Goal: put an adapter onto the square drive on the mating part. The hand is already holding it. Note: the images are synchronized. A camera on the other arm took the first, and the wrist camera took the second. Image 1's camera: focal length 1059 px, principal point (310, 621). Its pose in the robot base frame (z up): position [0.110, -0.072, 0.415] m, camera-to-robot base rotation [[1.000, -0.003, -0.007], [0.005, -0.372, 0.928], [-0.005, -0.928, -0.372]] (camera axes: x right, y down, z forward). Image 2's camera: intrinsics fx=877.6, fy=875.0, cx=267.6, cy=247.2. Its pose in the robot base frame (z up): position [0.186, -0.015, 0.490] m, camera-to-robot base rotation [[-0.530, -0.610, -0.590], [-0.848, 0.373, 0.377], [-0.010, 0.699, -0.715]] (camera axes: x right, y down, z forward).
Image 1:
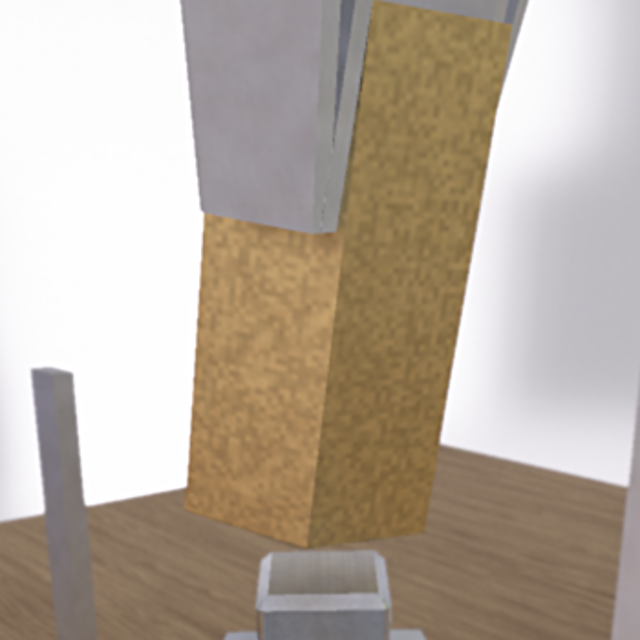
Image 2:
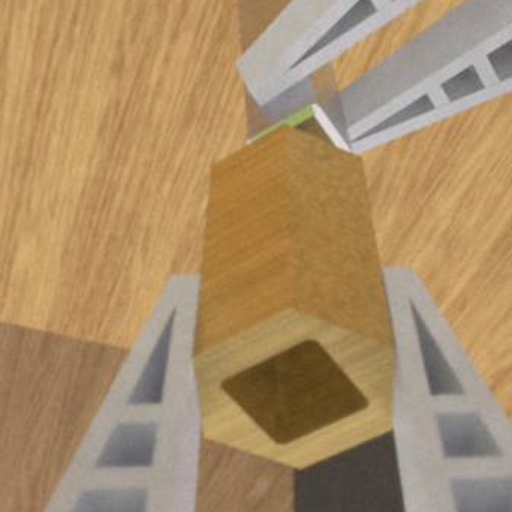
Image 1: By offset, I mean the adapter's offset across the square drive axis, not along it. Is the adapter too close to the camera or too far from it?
Too far
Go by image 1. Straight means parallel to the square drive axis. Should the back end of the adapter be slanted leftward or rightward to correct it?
It should be slanted leftward.
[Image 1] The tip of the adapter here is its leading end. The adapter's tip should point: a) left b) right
b
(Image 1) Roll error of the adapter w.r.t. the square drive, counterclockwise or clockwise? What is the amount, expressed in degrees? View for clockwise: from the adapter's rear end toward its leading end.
1° counterclockwise
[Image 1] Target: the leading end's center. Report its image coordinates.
(303, 498)
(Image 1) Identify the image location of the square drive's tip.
(323, 571)
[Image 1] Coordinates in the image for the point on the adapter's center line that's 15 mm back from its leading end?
(321, 346)
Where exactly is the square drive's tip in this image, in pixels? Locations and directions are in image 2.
(301, 153)
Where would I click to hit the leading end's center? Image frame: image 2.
(288, 197)
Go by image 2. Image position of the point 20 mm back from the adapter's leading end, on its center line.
(291, 276)
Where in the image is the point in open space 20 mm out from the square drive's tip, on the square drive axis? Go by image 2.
(315, 238)
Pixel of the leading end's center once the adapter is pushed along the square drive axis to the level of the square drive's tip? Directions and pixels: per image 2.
(285, 172)
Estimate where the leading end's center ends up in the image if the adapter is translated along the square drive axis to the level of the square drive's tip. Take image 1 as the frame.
(305, 555)
